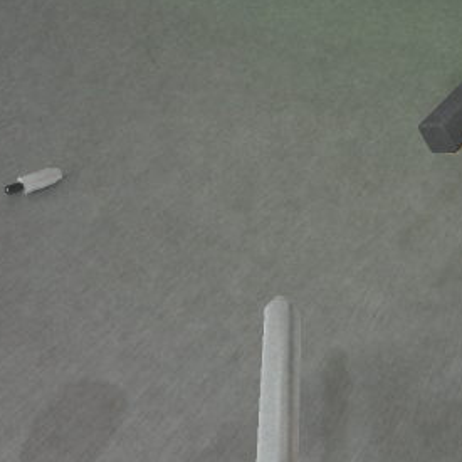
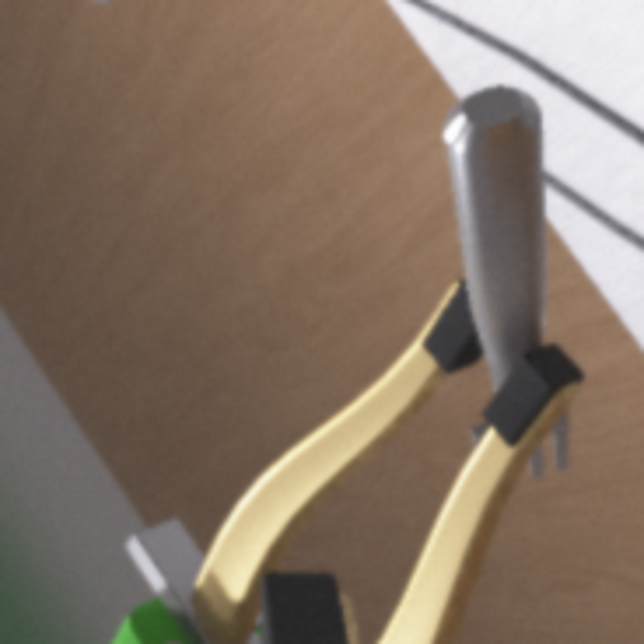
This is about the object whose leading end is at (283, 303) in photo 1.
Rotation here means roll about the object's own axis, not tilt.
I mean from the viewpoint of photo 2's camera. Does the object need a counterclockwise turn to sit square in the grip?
Yes
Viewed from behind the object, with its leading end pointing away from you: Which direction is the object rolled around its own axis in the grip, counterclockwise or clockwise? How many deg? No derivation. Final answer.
Counterclockwise, 22°
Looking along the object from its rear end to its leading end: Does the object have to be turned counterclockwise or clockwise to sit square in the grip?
Clockwise
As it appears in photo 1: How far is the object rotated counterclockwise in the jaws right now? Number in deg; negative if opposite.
22
